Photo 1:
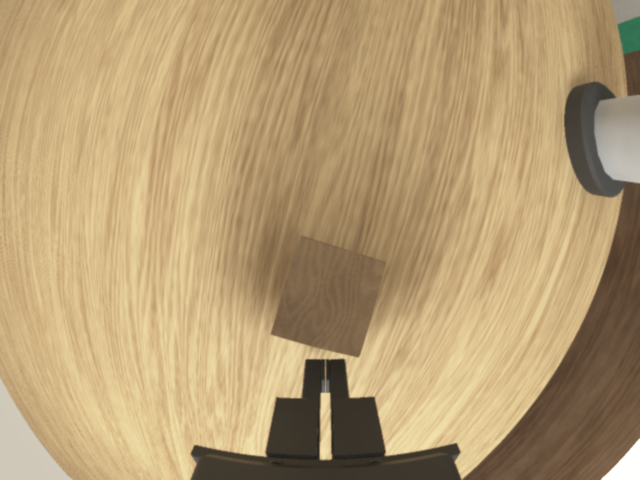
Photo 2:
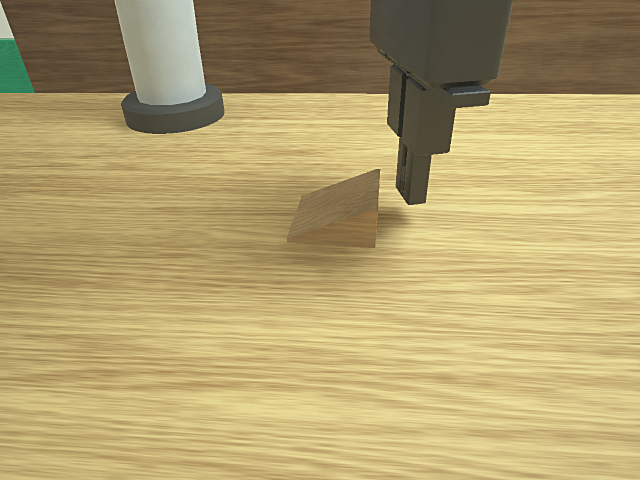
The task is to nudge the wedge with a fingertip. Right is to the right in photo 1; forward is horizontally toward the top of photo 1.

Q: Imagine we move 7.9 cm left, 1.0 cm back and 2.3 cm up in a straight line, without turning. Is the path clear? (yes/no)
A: yes
